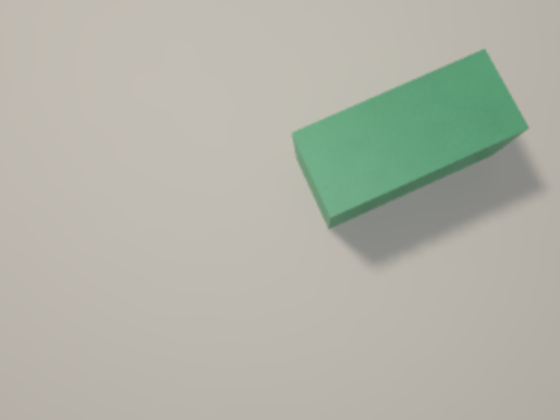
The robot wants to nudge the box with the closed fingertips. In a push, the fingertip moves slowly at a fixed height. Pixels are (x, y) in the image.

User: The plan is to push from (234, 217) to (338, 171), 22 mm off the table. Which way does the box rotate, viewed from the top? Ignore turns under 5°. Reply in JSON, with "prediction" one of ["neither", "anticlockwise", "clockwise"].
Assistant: {"prediction": "neither"}
